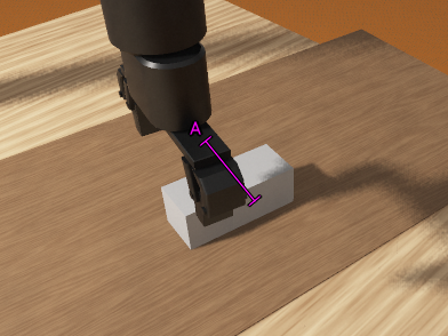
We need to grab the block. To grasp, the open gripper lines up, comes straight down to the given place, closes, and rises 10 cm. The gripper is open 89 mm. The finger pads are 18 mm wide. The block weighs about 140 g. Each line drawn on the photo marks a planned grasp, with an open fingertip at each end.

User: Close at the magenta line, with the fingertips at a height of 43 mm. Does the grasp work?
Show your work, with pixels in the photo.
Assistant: Open fingertips: (205, 141) and (254, 200)
Way in: clear.
Between the pads: nothing. They close 6 mm short of it.
Answer: No
